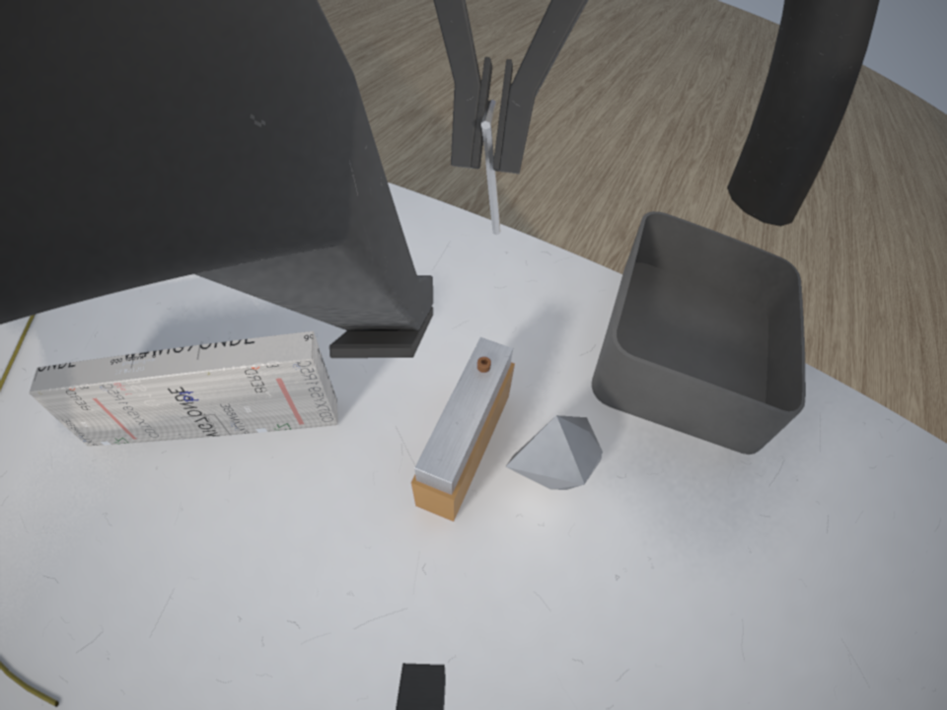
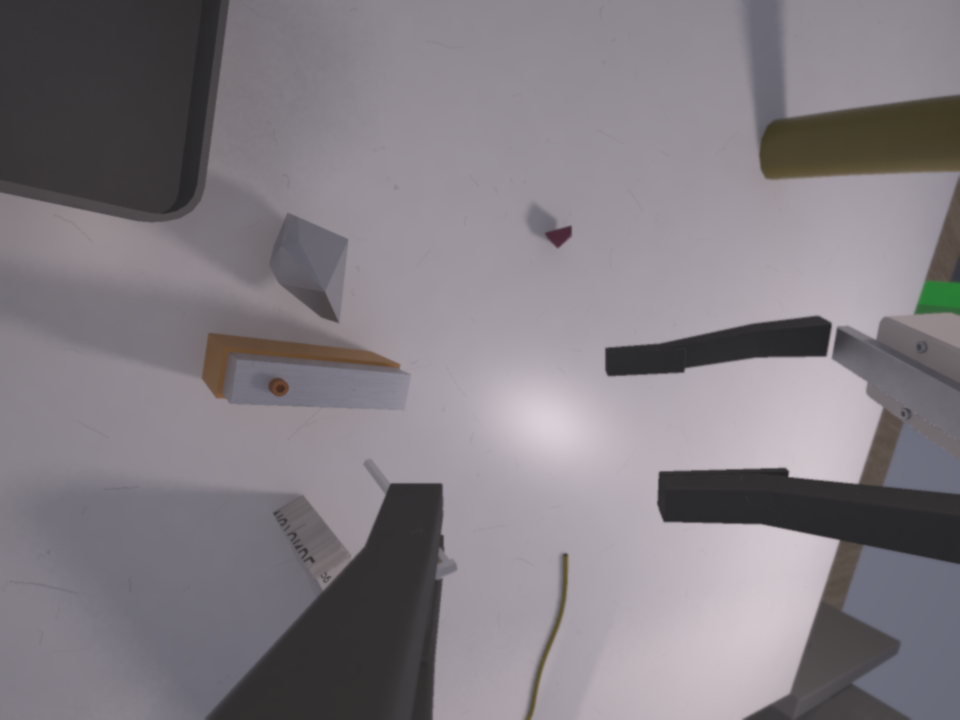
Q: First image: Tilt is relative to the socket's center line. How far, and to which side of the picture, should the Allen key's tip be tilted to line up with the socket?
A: 8.2° to the left
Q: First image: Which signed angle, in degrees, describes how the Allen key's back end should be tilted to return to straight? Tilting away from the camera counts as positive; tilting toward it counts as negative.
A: -3.3°
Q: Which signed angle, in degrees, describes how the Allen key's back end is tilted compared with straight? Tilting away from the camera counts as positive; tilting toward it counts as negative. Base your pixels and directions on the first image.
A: +3.3°
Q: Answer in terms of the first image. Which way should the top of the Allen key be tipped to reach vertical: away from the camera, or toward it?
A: toward
